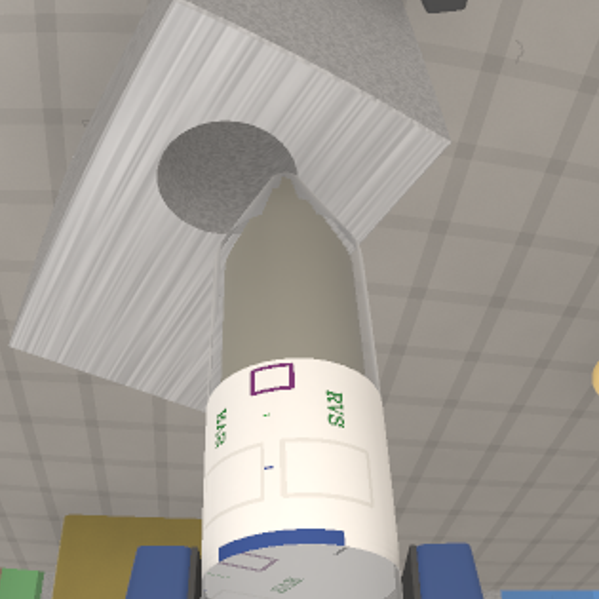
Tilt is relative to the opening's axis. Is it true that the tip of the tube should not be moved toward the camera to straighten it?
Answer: Yes
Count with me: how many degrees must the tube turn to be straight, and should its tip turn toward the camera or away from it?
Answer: 2 degrees, away from the camera.
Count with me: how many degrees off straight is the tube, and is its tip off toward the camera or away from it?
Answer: 2 degrees, toward the camera.
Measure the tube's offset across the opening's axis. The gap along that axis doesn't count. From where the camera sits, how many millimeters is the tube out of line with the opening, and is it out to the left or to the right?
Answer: 10 mm, to the right
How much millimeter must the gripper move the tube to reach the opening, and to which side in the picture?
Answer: 10 mm to the left
